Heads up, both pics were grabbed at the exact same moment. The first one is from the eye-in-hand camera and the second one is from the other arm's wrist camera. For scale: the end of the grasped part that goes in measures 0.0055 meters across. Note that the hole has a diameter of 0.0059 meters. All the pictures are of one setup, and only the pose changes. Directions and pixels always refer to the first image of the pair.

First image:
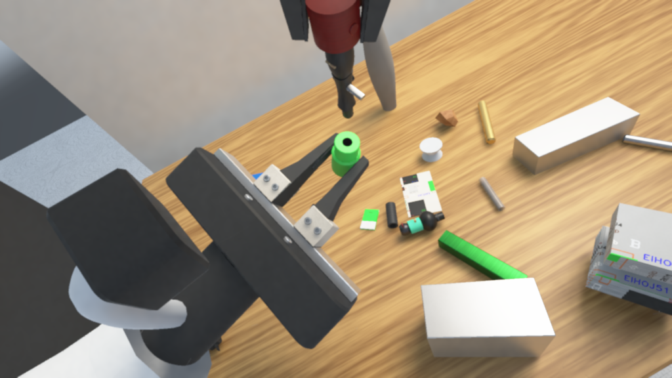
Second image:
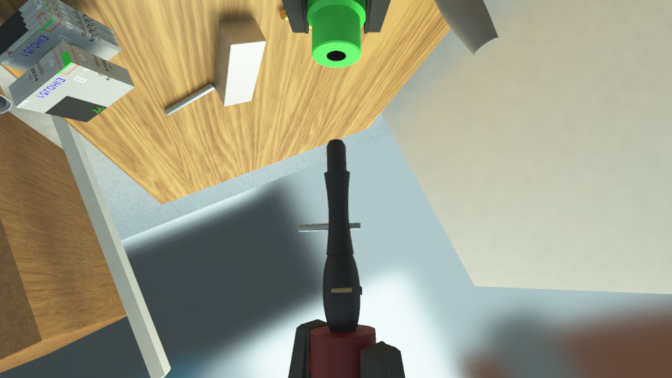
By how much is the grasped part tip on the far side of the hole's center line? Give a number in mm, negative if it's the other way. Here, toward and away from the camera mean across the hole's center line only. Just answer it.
-1

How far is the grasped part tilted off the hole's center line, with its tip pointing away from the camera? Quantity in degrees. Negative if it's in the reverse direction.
5
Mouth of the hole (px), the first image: (347, 142)

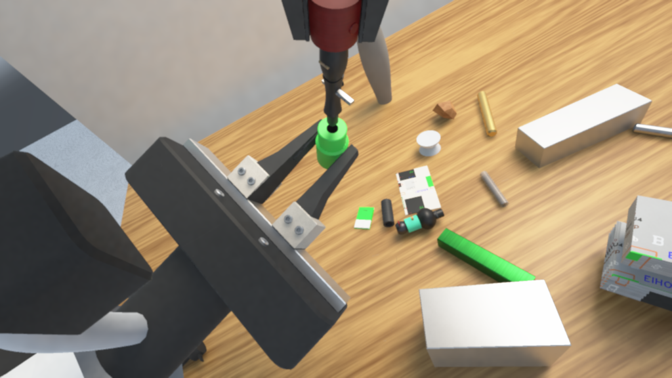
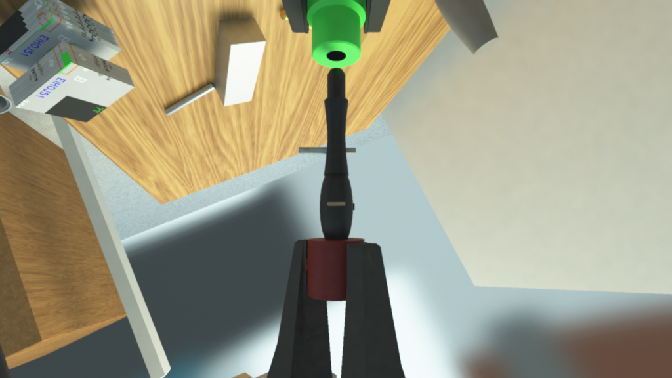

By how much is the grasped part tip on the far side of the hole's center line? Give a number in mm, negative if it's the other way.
0

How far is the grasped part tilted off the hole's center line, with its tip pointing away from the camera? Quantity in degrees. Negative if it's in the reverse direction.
0
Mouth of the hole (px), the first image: (332, 128)

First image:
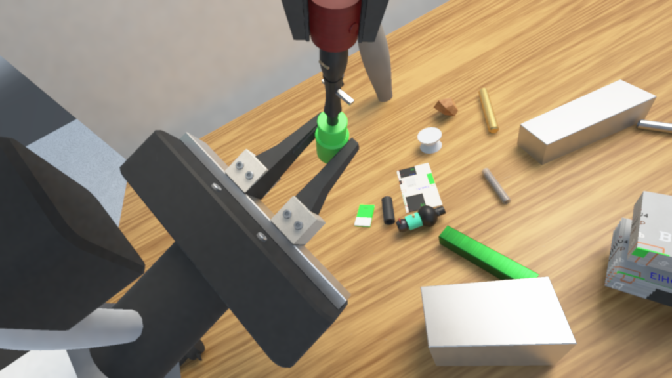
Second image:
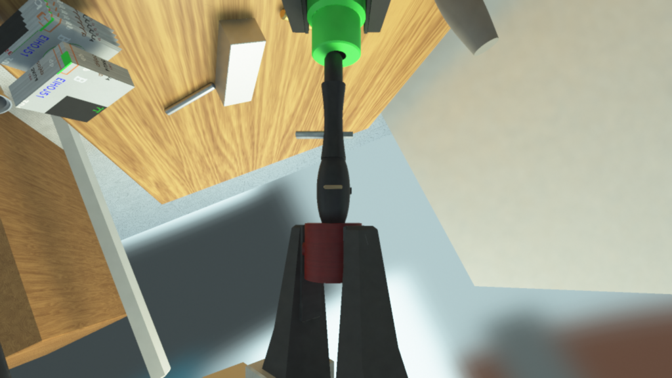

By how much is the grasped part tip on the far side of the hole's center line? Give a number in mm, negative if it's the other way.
-1

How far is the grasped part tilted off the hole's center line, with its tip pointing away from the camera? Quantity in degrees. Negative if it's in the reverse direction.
0
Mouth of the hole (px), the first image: (332, 120)

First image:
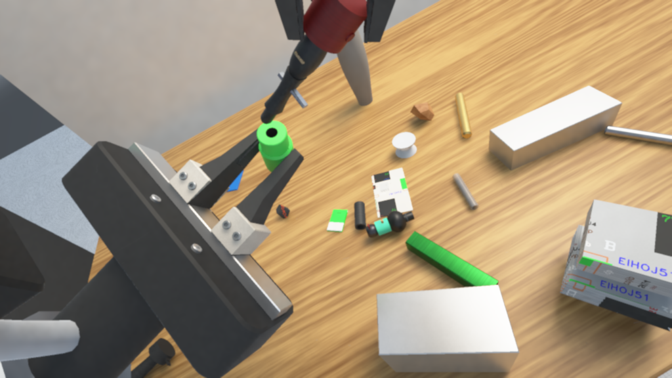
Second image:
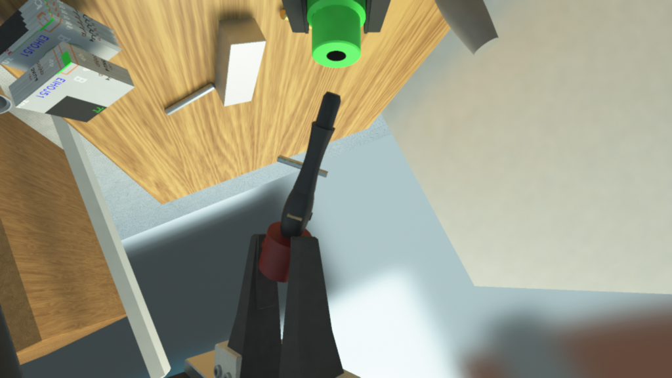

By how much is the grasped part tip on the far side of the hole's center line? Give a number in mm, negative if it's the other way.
-1
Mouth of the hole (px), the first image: (271, 132)
